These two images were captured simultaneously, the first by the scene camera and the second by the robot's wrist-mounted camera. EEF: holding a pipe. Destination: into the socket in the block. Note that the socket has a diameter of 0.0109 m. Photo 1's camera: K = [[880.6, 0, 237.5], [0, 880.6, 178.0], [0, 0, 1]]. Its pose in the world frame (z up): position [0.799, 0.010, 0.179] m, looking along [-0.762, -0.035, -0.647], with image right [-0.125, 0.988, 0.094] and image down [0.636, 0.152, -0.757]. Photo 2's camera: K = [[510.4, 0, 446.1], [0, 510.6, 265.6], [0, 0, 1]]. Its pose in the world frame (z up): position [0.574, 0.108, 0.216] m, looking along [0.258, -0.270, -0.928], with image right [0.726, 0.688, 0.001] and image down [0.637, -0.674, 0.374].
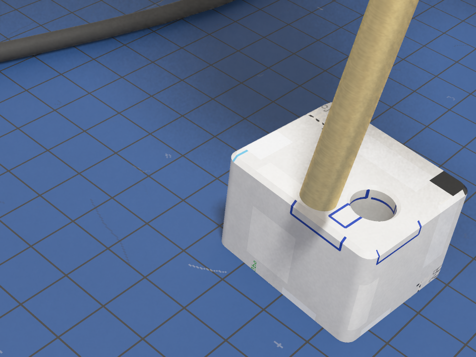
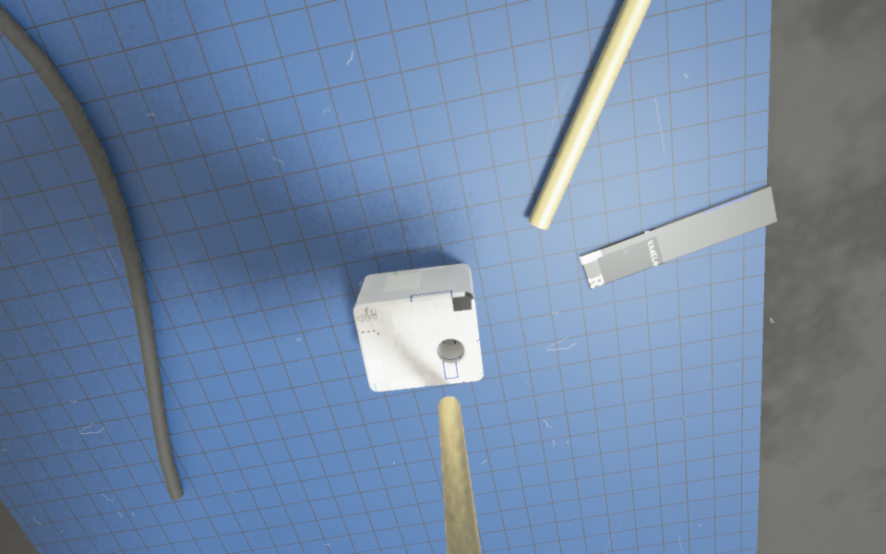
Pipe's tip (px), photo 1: [318, 198]
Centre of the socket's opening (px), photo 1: [374, 202]
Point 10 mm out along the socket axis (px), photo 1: [382, 169]
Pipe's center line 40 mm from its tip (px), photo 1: [380, 34]
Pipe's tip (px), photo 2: [449, 406]
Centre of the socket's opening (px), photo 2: [450, 352]
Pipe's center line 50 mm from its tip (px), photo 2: [458, 495]
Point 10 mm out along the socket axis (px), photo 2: [450, 366]
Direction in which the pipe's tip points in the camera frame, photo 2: [-0.05, -0.24, 0.97]
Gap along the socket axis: 9.1 mm
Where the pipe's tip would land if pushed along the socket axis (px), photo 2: [448, 391]
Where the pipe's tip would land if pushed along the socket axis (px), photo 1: [311, 229]
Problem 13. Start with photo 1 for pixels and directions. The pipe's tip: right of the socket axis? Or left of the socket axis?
Left
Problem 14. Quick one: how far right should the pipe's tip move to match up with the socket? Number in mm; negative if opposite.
12.0
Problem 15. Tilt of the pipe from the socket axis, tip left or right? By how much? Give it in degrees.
Left, 7°
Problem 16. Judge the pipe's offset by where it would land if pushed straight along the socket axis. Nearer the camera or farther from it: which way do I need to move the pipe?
Farther from it.
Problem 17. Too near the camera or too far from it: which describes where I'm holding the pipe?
Too near the camera.
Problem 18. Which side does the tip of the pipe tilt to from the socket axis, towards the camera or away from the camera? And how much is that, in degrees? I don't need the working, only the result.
Towards, 5°
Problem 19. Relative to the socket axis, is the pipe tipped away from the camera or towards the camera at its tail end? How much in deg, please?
Away, 5°
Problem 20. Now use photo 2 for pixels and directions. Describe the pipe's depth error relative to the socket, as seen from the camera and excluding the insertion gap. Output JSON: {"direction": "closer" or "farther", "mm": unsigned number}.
{"direction": "farther", "mm": 18.1}
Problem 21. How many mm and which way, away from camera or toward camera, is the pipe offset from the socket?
18.1 mm away from the camera.
